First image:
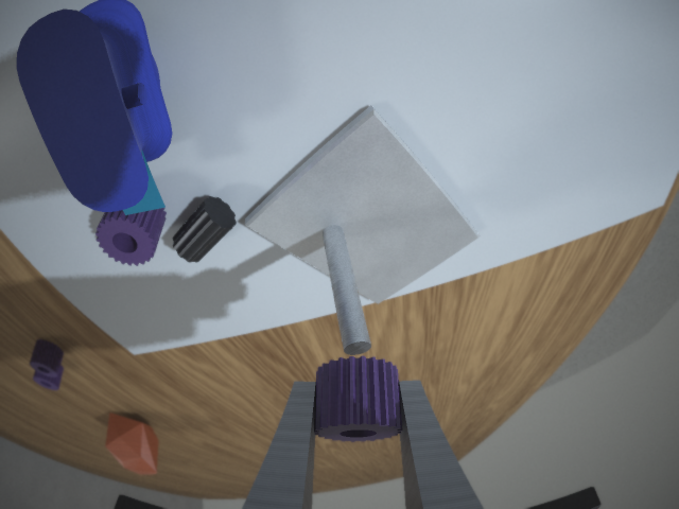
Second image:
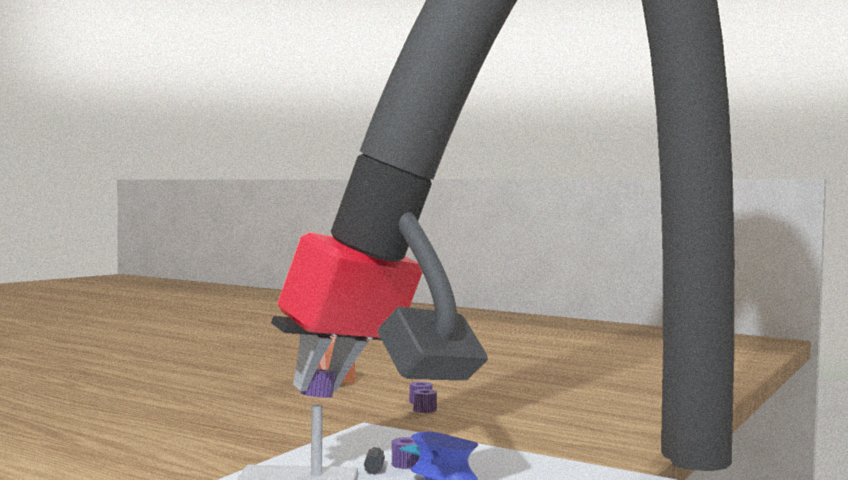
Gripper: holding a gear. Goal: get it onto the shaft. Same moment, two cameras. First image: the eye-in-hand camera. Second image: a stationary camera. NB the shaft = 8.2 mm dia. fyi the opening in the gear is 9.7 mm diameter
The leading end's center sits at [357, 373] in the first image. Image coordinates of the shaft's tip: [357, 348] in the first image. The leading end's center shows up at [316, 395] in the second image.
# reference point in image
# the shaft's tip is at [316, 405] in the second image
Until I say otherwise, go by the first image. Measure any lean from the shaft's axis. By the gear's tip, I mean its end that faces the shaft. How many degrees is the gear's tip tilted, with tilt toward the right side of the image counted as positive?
9.7°

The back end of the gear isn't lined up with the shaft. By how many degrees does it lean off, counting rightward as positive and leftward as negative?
-9.7°

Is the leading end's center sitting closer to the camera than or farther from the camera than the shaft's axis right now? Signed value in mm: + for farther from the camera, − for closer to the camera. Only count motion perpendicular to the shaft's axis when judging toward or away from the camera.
2

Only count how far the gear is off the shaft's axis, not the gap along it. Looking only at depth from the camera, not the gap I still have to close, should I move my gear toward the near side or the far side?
Toward the near side.
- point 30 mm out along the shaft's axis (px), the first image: [379, 448]
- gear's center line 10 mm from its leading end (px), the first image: [357, 405]
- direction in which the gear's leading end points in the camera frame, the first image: [0.00, -0.70, 0.71]
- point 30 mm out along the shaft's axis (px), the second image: [317, 363]
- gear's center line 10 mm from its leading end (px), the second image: [318, 381]
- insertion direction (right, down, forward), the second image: [-0.01, 1.00, 0.05]
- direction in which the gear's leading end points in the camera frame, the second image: [-0.12, 0.99, -0.08]
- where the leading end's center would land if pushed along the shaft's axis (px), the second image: [316, 404]
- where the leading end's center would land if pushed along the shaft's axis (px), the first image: [352, 352]

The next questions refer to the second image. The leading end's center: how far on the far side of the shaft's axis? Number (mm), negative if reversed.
3

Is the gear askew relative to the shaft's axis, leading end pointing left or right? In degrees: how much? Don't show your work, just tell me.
7.0° left
